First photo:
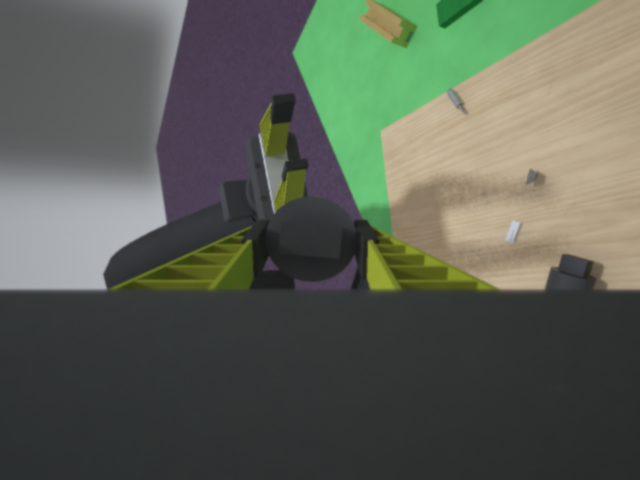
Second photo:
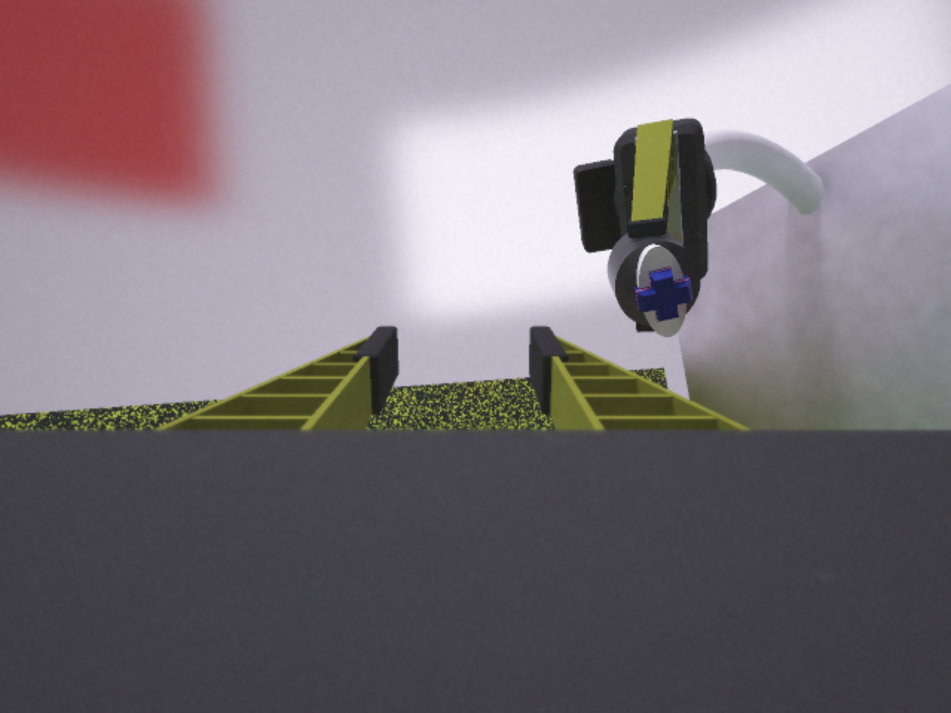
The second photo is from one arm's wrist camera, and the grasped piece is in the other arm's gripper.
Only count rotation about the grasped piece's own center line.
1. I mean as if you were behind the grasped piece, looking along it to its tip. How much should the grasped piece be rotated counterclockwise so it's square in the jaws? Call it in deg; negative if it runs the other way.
5
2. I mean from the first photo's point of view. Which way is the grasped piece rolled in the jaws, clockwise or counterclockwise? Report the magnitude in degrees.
5° clockwise
